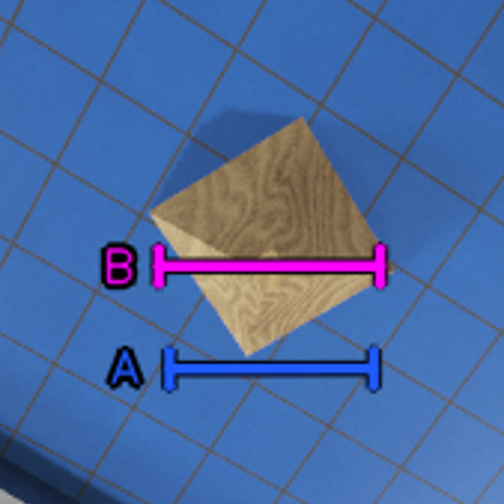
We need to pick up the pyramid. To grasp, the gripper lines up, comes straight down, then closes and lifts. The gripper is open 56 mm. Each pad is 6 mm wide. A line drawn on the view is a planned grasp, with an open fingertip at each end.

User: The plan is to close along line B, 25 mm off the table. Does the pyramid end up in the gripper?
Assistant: No
